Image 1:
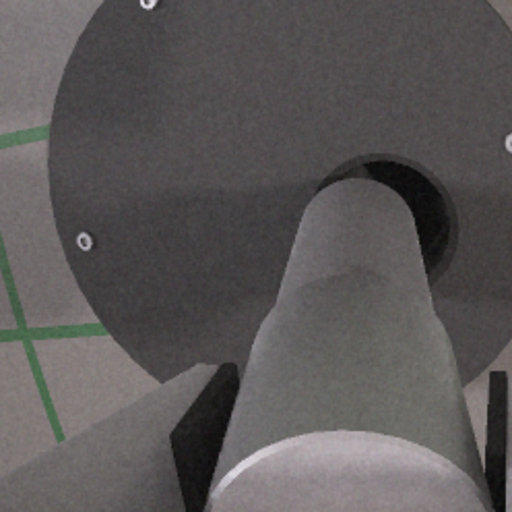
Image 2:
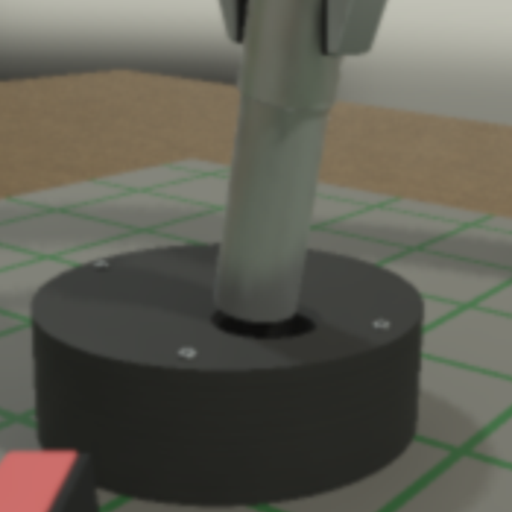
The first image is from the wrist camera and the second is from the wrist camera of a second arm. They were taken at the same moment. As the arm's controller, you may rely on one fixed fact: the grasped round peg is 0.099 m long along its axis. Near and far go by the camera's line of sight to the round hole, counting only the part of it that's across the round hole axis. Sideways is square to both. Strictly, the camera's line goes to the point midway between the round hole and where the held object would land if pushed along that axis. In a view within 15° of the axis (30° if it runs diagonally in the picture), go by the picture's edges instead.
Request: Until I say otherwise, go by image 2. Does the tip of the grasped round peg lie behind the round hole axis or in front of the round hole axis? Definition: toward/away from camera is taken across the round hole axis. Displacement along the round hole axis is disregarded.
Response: behind
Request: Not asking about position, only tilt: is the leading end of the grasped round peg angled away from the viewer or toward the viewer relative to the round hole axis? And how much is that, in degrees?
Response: 7° away
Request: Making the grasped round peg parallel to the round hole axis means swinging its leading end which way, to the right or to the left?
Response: right
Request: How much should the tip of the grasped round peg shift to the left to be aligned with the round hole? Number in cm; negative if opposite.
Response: -0.3
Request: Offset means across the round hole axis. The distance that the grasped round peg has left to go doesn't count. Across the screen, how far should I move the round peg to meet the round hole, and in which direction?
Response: 3 mm to the right
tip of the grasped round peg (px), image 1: (357, 235)
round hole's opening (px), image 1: (382, 228)
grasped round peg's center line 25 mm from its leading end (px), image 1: (356, 277)
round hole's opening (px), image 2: (267, 319)
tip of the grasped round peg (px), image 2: (255, 302)
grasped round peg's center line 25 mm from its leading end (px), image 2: (267, 221)
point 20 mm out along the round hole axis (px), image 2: (268, 251)
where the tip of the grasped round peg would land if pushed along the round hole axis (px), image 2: (254, 315)
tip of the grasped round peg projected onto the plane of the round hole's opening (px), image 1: (361, 230)
